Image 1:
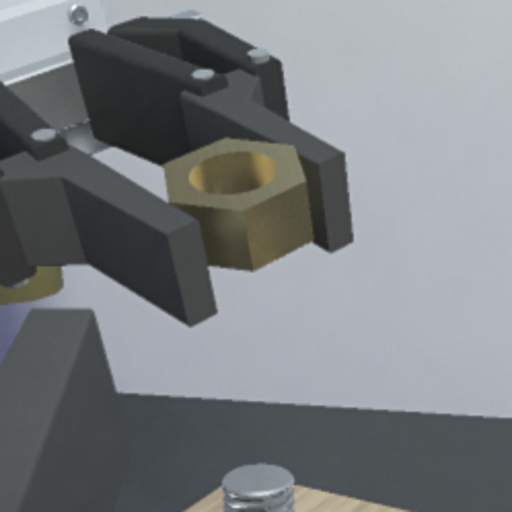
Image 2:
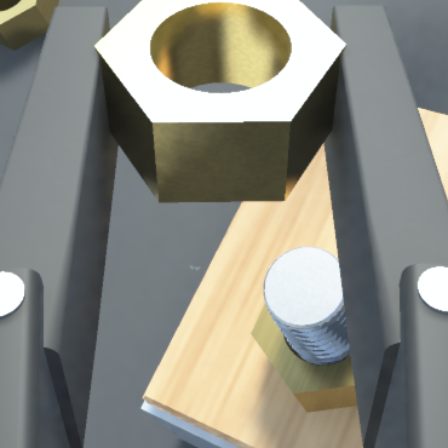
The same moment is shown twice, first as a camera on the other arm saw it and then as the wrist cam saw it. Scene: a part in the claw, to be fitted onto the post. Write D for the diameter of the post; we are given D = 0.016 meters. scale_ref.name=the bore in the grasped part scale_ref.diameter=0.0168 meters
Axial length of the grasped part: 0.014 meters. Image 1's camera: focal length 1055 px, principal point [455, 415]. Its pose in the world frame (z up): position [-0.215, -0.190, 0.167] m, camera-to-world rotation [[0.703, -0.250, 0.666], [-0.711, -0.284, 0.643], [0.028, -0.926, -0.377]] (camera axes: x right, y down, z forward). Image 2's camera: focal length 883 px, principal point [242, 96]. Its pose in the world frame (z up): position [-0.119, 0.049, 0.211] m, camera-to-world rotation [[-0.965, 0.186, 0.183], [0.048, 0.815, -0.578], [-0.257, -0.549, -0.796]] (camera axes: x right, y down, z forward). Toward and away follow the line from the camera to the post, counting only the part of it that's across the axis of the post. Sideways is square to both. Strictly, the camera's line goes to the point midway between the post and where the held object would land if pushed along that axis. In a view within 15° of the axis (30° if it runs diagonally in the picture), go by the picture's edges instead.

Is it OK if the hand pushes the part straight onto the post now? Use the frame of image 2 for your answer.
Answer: No. Tilt the part's top 19° left and 5° towards the camera, pivoting on its leading end. Then slide it straight on.
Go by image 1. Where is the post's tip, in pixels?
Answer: [257, 478]
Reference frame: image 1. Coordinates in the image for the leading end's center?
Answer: [244, 233]
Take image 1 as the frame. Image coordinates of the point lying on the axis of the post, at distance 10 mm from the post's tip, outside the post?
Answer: [255, 436]
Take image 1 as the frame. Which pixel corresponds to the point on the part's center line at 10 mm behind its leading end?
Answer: [236, 189]
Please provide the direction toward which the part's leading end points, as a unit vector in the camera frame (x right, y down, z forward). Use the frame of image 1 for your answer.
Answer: [0.02, 0.75, 0.67]
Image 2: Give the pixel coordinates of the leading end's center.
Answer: [221, 126]
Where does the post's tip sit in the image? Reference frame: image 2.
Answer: [304, 285]
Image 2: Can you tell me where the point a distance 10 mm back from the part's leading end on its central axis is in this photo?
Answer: [220, 68]
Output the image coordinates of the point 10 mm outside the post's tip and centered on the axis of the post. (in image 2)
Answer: [292, 262]
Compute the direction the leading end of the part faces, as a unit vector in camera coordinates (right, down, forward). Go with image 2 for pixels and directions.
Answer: [-0.01, 0.73, 0.68]
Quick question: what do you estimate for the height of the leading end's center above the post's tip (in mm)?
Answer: 54.4
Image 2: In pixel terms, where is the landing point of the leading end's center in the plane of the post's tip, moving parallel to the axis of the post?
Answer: [305, 286]
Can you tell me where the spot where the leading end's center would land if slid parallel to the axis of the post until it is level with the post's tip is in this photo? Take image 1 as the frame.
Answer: [256, 478]
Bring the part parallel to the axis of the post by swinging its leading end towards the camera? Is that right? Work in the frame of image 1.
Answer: yes
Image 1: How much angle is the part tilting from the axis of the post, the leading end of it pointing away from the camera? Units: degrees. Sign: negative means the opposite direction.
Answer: +19
